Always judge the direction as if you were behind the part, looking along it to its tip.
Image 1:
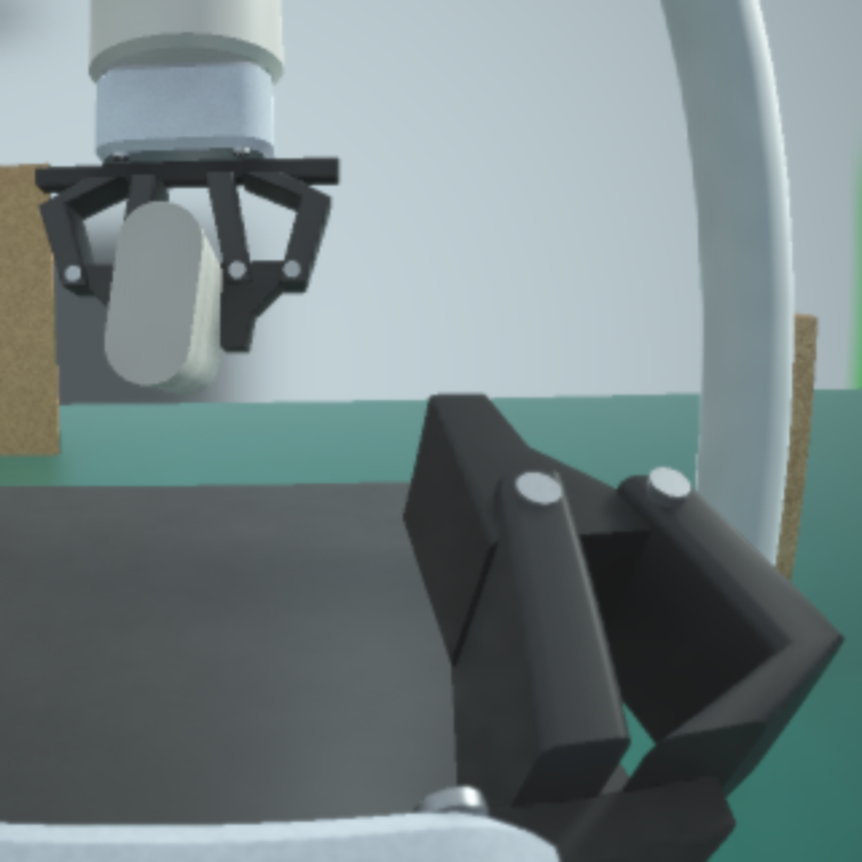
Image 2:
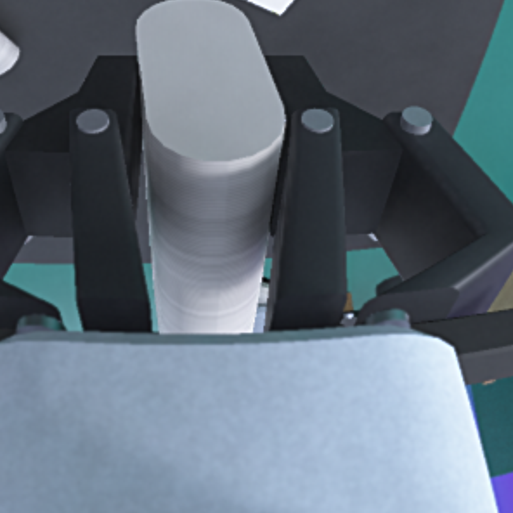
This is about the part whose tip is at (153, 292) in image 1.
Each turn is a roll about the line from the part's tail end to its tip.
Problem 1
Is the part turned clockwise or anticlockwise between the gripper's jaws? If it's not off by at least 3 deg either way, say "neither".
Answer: Anticlockwise
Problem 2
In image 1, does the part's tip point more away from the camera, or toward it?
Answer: Toward
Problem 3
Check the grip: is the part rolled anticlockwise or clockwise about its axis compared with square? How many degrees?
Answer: 7 deg anticlockwise
